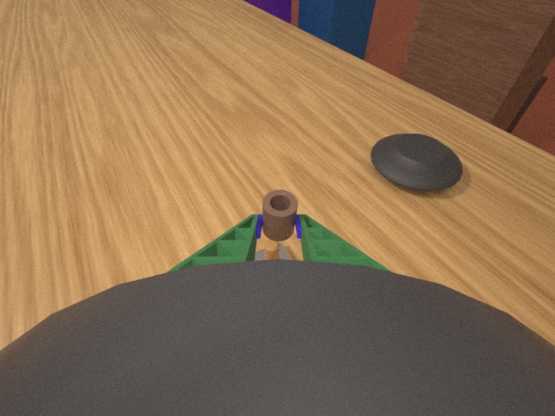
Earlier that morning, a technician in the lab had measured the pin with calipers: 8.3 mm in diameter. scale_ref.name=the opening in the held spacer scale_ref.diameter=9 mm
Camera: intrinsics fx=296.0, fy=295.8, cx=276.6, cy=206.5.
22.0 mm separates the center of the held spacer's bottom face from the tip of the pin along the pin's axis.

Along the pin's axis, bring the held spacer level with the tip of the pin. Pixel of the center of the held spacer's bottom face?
(278, 254)

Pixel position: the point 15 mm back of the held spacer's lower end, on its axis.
(279, 208)

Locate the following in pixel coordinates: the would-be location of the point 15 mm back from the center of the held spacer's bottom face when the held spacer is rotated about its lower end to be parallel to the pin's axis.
(278, 206)

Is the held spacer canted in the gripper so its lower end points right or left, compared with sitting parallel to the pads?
left

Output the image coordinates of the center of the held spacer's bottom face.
(278, 228)

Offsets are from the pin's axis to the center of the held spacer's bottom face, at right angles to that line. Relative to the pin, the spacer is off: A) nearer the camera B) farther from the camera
A

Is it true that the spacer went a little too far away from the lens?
No

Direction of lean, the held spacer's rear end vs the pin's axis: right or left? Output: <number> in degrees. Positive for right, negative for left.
+3

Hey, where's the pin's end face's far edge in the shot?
(271, 239)

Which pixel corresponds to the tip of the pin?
(271, 243)

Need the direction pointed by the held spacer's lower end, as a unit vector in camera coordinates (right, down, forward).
[-0.05, 0.63, 0.77]

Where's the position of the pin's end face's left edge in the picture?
(266, 243)

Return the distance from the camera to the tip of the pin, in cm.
16.3 cm
